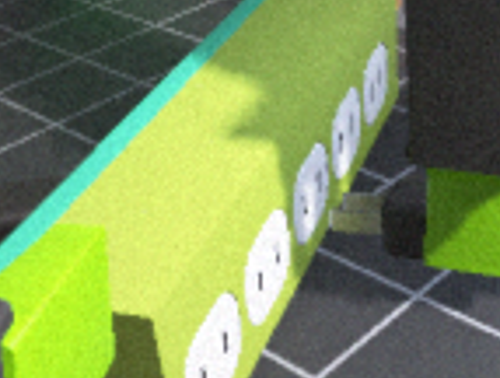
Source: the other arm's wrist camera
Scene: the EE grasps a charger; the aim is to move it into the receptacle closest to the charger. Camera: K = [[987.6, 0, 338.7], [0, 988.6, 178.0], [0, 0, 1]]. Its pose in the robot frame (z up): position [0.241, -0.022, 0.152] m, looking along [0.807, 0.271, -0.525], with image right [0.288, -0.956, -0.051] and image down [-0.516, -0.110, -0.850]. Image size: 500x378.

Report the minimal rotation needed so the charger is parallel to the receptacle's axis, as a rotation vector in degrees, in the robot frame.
[3, 0, -1]
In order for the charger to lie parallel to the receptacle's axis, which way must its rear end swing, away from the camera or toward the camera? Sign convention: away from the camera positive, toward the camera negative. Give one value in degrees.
0
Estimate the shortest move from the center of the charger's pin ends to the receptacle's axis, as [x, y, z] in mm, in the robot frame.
[0.4, 0.0, 4.8]
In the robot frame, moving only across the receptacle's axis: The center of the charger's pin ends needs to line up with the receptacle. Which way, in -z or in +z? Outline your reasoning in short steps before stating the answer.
Move down in the image ≈ -4.1 mm, along [-0.57, 0.00, -0.82]
Move away from the camera ≈ -2.4 mm, along [0.82, 0.00, -0.57]
z: -4.1 × -0.82 + -2.4 × -0.57 = 4.7 mm
Answer: +z
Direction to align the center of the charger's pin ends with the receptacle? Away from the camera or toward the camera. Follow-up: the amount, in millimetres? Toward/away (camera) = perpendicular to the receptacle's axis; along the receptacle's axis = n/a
Can't tell exactly from this view: probably between 13.0 mm toward and 1.0 mm away. A closer look or another angle would help.
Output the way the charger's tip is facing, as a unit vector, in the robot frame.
[-0.02, 1.00, -0.04]
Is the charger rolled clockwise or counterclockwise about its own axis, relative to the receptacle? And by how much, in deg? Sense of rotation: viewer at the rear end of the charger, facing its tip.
Unclear from this view: probably between 16° clockwise and 17° counterclockwise. I'd look again from closer, or from another side.
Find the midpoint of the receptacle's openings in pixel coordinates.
(311, 193)
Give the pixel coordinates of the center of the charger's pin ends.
(337, 210)
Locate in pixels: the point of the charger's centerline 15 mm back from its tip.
(387, 214)
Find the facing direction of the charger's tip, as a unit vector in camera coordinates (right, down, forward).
[-0.96, -0.06, 0.28]
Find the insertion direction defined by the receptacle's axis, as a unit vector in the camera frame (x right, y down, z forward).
[-0.96, -0.11, 0.27]
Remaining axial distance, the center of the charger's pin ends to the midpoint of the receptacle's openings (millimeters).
7.7 mm
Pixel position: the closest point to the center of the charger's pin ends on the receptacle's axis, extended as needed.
(337, 196)
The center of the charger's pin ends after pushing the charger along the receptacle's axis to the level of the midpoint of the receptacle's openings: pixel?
(312, 207)
